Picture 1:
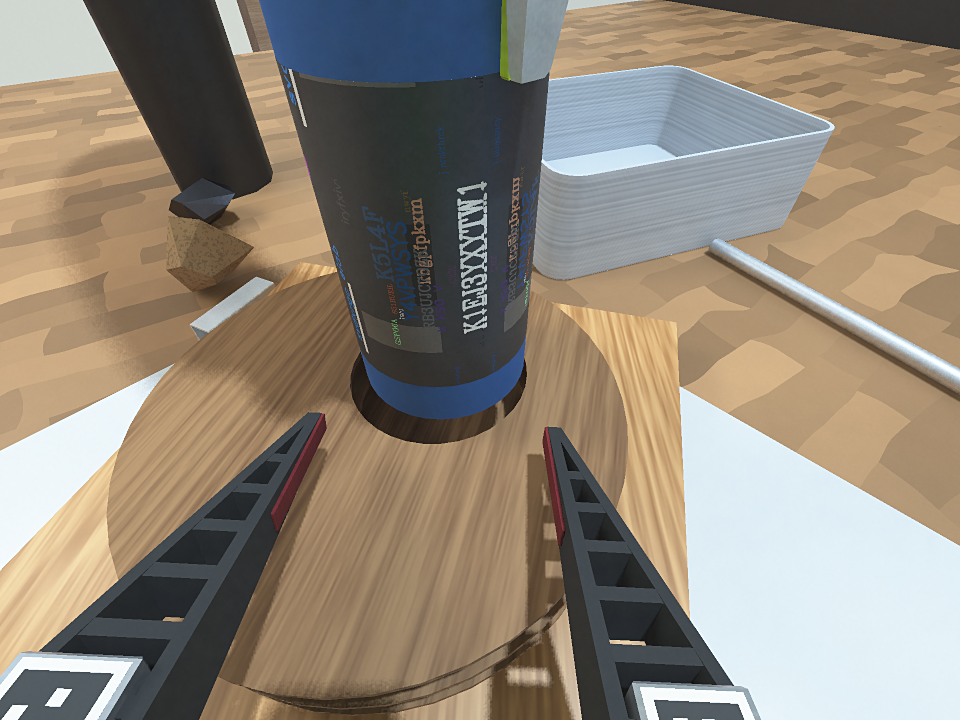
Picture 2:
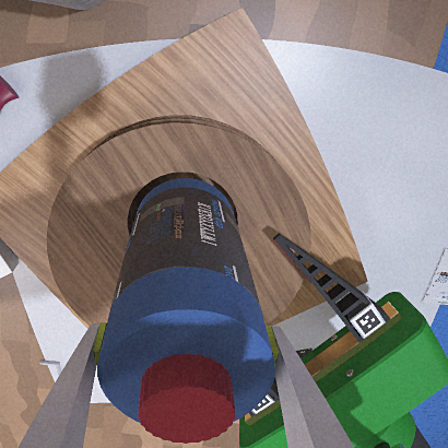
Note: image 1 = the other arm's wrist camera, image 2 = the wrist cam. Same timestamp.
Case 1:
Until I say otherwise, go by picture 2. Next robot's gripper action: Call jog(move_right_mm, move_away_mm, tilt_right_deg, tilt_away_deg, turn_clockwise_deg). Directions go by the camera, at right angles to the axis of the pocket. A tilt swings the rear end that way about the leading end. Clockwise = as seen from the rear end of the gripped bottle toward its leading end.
jog(-1.3, 2.5, 0, 0, 0)
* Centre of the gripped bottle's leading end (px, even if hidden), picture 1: (446, 359)
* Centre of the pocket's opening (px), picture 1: (439, 369)
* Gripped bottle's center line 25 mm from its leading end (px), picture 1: (440, 304)
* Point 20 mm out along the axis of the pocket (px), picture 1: (434, 328)
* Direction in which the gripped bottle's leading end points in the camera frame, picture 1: [0.01, 0.69, 0.72]
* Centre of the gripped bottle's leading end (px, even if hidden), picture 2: (184, 223)
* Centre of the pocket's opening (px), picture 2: (182, 224)
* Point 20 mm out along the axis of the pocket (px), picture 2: (182, 240)
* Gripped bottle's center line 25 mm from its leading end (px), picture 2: (185, 244)
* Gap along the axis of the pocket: 4.2 mm
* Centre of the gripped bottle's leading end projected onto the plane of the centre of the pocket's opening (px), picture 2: (184, 220)
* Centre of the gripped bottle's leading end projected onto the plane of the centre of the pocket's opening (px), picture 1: (446, 367)
